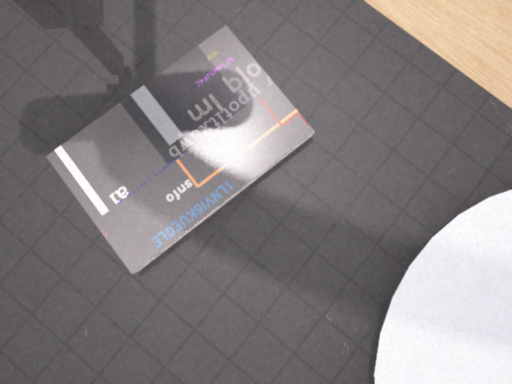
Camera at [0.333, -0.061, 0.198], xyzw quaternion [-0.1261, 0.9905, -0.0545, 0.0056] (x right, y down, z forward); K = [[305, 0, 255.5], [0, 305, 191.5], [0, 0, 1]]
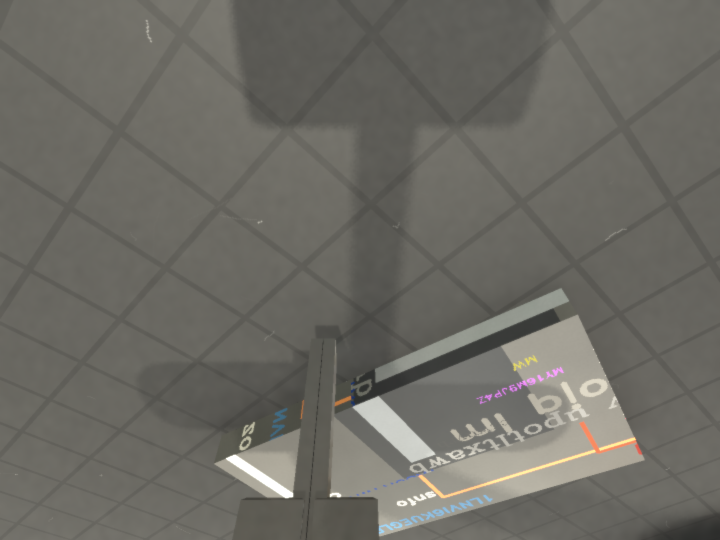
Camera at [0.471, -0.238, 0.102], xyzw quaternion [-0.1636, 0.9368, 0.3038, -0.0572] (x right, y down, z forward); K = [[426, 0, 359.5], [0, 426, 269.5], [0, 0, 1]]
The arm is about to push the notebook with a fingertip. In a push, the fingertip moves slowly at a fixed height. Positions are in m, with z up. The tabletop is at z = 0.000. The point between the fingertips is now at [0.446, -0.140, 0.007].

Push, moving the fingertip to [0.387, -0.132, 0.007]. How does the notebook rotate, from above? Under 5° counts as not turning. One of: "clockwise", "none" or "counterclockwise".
clockwise
